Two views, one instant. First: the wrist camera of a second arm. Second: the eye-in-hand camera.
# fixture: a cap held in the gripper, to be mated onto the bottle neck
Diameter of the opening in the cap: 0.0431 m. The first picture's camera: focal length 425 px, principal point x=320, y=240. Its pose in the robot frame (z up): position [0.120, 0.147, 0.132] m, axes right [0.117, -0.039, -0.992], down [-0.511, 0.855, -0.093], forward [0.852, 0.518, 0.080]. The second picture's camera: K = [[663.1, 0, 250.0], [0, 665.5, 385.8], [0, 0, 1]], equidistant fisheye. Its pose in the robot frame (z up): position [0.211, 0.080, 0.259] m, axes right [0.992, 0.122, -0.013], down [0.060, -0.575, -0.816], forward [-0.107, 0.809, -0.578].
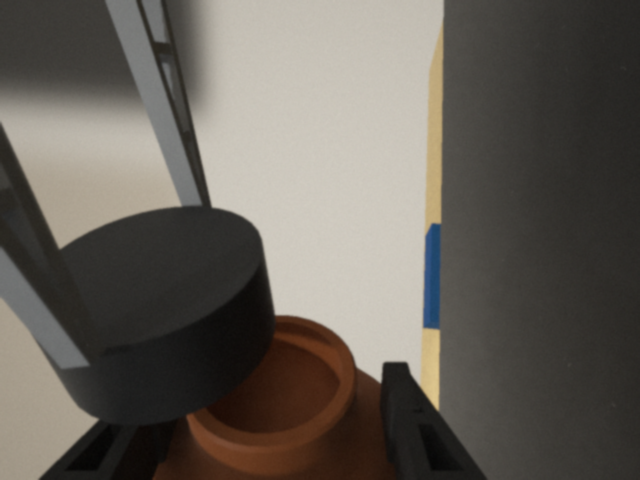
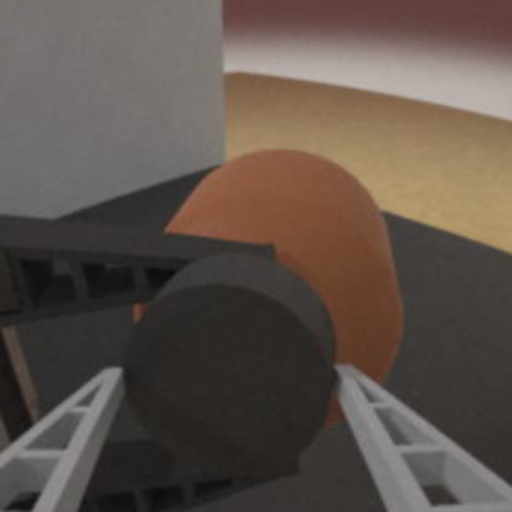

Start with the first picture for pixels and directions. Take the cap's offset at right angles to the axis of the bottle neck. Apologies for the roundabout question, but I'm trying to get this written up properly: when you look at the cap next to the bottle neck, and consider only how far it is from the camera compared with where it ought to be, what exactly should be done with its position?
Move it closer to the camera
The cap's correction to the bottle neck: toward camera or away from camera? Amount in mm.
Toward camera, 8.6 mm.
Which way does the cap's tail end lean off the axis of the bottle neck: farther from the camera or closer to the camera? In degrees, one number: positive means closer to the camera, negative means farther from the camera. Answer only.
1.2
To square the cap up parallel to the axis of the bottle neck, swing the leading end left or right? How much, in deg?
Left, 3.9°
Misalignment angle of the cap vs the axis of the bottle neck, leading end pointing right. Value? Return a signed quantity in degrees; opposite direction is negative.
3.9
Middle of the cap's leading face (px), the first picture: x=175, y=333
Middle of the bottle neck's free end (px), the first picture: x=271, y=369
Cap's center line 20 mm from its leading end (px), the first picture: x=151, y=266
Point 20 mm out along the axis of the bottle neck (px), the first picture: x=264, y=306
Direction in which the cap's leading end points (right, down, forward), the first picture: [0.07, 0.83, 0.55]
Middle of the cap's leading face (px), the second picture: x=241, y=344
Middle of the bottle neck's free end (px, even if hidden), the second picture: x=249, y=396
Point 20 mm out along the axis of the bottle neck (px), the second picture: x=240, y=439
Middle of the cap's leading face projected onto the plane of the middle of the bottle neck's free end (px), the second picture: x=246, y=325
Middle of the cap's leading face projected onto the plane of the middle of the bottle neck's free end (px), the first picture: x=183, y=364
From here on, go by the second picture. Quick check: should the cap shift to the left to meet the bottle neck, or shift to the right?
It should shift to the right.
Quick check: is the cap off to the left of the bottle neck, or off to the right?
It's off to the left.
